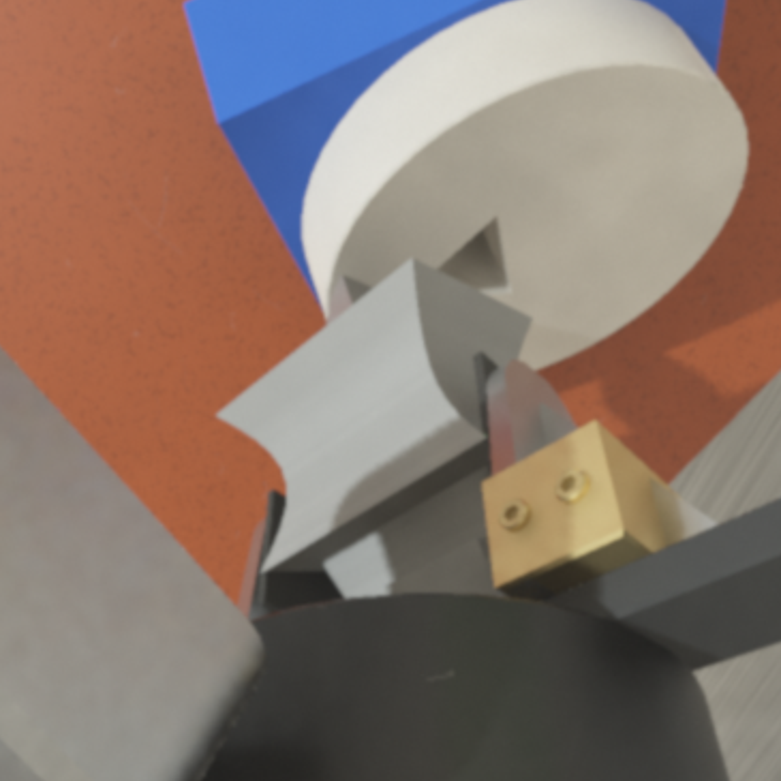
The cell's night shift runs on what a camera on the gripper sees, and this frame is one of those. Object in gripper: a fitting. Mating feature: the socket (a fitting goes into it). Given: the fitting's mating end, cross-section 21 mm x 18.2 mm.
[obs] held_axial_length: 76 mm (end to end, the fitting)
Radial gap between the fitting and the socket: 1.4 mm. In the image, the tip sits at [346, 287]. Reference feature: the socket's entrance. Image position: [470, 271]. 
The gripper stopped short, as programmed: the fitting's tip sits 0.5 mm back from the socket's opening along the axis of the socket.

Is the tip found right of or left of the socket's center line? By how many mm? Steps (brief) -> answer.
Tip at [346, 287], socket at [470, 271]
Gap along the axis ≈ 0.5 mm
Pushed straight in, it lands at [346, 285]
Its miss has a component of 120.6 px left
Scale that way ≈ 5.01 px/mm
Offset = 120.6 / 5.01 = 24.1 mm
=> 24.1 mm left

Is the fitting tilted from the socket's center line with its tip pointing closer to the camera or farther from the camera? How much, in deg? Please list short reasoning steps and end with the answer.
Tip at [346, 287]
50 mm back along its center line: [431, 515]
If it were straight, that would be at [423, 507]
The difference has a component of 12.1 px farther from the camera
At about 2.28 px/mm, that's 12.1 / 2.28 = 5.3 mm
Its tail end leans asin(5.3 / 50) = 6° that way, so its tip points closer to the camera
=> 6° closer

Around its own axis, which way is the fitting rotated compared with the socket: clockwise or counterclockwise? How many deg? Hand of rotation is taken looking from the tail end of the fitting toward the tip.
27° counterclockwise

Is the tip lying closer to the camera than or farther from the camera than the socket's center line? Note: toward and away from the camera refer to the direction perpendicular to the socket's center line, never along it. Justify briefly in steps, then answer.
Tip at [346, 287], socket at [470, 271]
Gap along the axis ≈ 0.5 mm
Pushed straight in, it lands at [346, 285]
Its miss has a component of 36.4 px closer to the camera
Scale that way ≈ 3.1 px/mm
Offset = 36.4 / 3.1 = 11.7 mm
=> Closer

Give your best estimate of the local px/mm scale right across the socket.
5.0

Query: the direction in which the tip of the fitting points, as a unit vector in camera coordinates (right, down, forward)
[-0.30, -0.88, 0.36]

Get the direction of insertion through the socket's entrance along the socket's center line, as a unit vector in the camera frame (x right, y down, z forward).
[-0.26, -0.85, 0.46]
